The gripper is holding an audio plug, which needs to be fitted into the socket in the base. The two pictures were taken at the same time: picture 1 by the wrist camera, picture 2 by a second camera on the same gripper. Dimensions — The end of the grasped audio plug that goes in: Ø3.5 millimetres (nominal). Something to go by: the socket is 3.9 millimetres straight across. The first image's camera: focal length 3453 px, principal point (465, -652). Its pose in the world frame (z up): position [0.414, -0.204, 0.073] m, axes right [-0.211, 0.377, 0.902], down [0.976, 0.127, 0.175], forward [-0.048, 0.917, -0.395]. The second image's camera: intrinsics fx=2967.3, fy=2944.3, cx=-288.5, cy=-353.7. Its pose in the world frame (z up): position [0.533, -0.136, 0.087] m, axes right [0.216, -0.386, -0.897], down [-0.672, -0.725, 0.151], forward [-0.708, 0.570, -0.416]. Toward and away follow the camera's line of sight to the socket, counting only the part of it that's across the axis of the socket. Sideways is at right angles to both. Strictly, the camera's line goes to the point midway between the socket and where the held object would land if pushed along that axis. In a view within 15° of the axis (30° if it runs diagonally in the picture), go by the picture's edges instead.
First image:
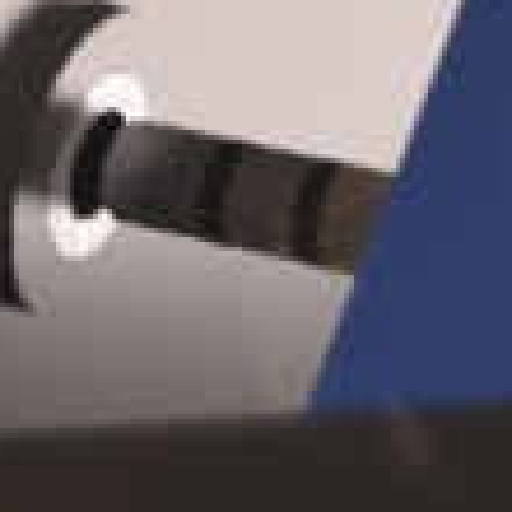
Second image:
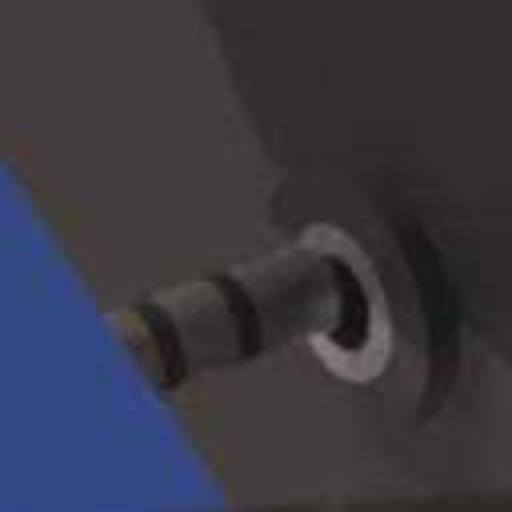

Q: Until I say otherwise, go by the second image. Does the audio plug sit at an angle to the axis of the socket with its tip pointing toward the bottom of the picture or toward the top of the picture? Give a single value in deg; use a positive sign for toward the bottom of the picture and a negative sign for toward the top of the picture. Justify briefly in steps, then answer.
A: Tip at (324, 283)
10 mm back along its center line: (109, 362)
If it were straight, that would be at (111, 346)
The difference has a component of 15.0 px toward the bottom of the picture
At about 26.92 px/mm, that's 15.0 / 26.92 = 0.6 mm
Its rear end leans asin(0.6 / 10) = 3° that way, so its tip points toward the top of the picture
Answer: -3
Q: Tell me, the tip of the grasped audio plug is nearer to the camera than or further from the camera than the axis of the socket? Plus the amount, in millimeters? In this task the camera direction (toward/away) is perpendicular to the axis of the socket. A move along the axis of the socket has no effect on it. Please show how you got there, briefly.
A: The second image: tip at (324, 283), socket at (340, 302)
The first image: tip at (115, 167), socket at (97, 164)
Let g be the gap along the axis, d the offset away from the second image's camera, and s the offset downward in the second image
s ≈ -0.9 mm
In the second image it looks 0.3 mm out along the axis: 0.84 g + 0.55 d = 0.3
In the first image it looks -0.1 mm across the axis (down is positive): -0.99 d - 0.16 s = -0.1
Solving: g = 0.2 mm, d = 0.2 mm
Answer: Further, 0.2 mm
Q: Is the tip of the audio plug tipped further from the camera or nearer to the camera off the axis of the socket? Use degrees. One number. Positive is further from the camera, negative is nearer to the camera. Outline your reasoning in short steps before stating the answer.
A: If it were straight, the audio plug would be seen about 57° from end-on
It's seen about 61° from end-on
Its rear end leans 61 - 57 = 4° further from the camera, so its tip points nearer to the camera
Answer: -4
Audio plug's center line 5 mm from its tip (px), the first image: (244, 195)
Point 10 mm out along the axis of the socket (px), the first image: (359, 246)
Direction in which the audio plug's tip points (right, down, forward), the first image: [-0.91, -0.09, 0.41]
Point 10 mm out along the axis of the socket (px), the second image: (127, 366)
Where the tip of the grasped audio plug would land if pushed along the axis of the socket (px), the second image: (329, 281)
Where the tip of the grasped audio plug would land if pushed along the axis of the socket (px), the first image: (109, 165)
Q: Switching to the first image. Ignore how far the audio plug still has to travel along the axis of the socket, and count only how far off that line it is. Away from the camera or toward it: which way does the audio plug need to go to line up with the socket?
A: toward
